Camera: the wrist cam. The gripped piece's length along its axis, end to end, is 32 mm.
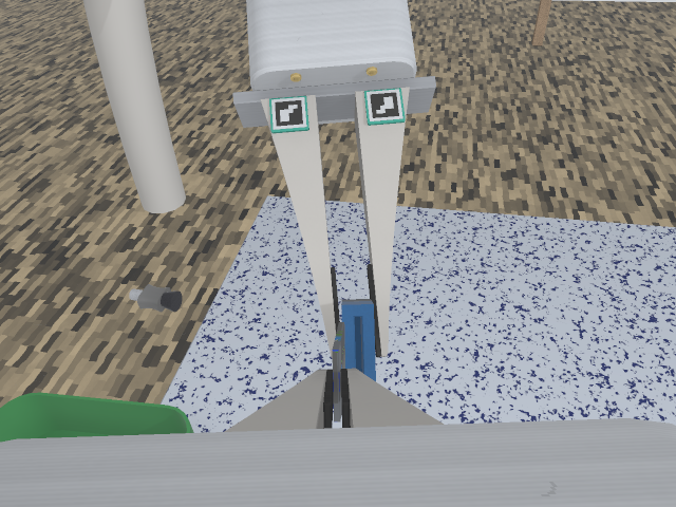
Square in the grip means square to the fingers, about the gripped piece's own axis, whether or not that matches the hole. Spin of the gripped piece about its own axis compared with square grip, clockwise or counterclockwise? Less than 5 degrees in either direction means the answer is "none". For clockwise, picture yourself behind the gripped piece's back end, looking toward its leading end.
none
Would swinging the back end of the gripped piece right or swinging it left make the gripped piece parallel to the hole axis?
right
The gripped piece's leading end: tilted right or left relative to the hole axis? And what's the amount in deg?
right, 4 degrees
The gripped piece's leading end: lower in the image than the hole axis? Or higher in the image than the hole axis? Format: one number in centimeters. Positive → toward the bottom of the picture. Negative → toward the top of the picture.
0.02
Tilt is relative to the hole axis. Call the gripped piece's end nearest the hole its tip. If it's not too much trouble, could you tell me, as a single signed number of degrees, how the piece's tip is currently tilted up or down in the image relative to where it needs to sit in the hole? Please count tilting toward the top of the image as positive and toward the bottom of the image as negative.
+9°
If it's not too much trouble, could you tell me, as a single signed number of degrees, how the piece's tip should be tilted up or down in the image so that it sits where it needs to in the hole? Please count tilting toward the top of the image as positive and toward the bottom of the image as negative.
-9°
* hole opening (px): (358, 348)
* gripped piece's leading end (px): (342, 352)
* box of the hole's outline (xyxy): [354, 317, 363, 380]
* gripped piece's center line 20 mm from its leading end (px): (338, 372)
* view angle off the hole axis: 11 degrees
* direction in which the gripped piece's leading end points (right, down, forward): [0.06, -0.15, 0.99]
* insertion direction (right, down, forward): [0.00, 0.00, 1.00]
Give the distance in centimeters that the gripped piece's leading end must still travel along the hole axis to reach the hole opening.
Unclear from nearly end-on: roughly 0.00 to 2.20 cm. A side view would help.
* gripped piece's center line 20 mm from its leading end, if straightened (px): (342, 363)
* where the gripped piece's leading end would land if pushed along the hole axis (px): (342, 349)
